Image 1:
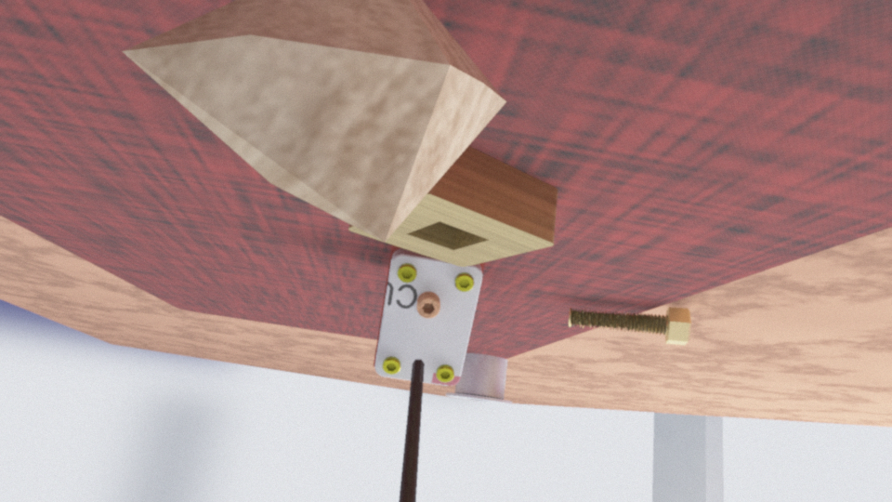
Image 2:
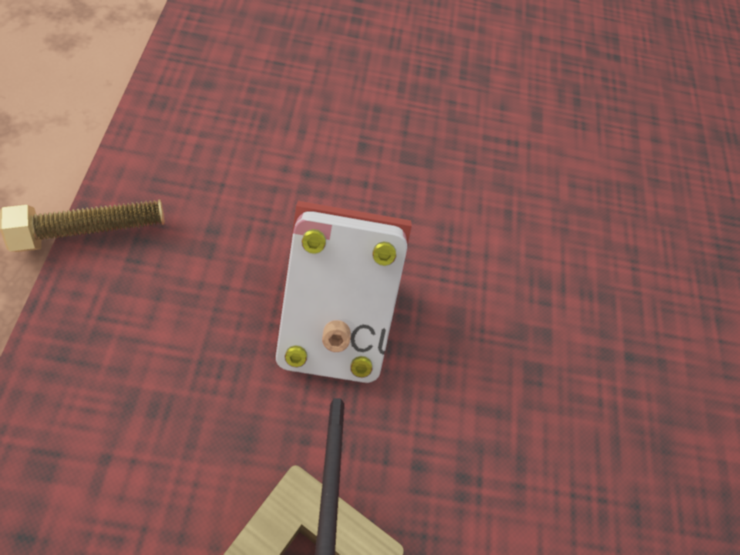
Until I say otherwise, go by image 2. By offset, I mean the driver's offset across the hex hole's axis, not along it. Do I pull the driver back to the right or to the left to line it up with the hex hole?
left

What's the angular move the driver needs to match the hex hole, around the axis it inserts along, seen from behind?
10 degrees clockwise

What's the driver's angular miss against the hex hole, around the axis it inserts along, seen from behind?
10 degrees counterclockwise

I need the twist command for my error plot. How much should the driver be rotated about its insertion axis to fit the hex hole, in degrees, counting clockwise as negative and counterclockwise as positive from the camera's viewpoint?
-10°

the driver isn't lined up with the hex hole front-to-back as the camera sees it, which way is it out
forward, toward the camera
